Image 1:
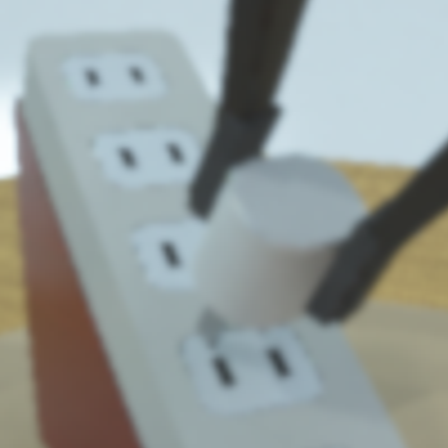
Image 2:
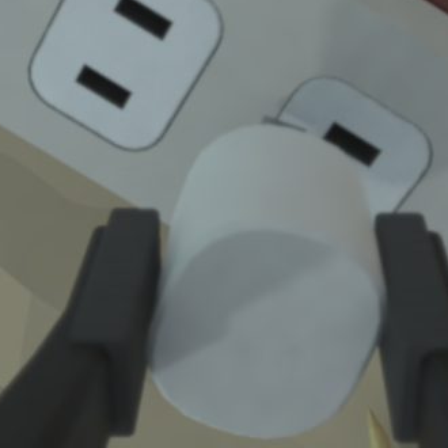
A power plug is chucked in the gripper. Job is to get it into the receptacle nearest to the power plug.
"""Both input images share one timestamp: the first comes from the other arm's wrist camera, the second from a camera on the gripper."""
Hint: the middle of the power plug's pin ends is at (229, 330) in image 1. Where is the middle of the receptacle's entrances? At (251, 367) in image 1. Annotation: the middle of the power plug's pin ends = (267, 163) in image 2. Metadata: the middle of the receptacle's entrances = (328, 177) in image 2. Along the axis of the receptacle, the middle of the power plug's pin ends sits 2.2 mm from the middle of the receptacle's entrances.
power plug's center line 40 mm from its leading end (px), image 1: (296, 205)
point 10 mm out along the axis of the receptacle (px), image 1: (262, 335)
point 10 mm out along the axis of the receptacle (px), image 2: (322, 209)
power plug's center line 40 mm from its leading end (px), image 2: (265, 326)
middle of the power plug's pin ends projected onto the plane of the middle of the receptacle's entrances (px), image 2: (269, 157)
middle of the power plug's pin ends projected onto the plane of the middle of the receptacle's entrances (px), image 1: (227, 337)
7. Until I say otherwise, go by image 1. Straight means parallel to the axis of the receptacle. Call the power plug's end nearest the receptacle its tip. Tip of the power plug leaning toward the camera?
No
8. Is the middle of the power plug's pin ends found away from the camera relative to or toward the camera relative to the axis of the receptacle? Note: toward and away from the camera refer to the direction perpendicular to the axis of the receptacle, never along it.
away
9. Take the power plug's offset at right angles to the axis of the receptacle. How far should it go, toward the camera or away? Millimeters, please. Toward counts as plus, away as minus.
+6.0 mm
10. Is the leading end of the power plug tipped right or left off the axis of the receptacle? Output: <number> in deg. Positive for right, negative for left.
-7
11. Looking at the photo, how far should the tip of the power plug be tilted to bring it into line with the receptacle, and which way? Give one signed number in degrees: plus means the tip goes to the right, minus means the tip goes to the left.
7°
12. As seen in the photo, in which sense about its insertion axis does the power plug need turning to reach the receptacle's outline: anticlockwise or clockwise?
clockwise
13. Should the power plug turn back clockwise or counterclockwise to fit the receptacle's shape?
clockwise
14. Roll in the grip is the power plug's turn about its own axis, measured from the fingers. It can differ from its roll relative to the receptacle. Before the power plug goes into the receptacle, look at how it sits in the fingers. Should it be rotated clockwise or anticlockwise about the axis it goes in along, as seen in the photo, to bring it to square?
It should be rotated anticlockwise.
